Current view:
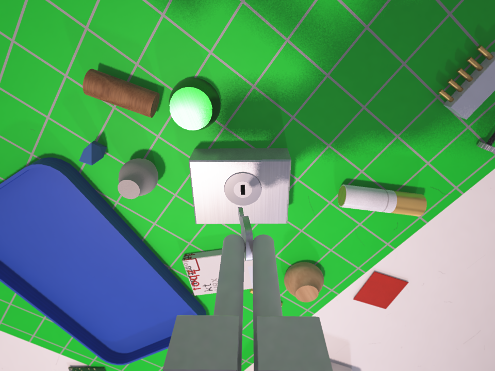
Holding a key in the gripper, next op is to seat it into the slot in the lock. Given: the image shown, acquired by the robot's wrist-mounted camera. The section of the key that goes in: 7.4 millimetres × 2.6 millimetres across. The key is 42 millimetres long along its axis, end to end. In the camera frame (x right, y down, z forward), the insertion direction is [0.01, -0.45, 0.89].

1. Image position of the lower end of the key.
(239, 208)
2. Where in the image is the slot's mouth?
(242, 189)
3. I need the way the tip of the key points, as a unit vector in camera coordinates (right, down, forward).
[-0.14, -0.44, 0.89]
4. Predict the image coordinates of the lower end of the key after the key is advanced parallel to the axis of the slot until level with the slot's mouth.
(240, 190)
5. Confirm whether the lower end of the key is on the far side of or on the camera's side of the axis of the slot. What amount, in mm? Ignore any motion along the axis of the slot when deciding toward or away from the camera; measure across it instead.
0.6 mm to the far side
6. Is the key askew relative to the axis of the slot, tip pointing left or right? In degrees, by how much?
9° left
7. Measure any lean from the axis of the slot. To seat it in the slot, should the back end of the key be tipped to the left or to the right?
left
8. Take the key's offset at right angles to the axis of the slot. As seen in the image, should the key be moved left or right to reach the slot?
Right
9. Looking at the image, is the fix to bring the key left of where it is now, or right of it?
The fix is to bring it right.
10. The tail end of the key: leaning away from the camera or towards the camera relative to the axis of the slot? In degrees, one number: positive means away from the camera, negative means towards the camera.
-1
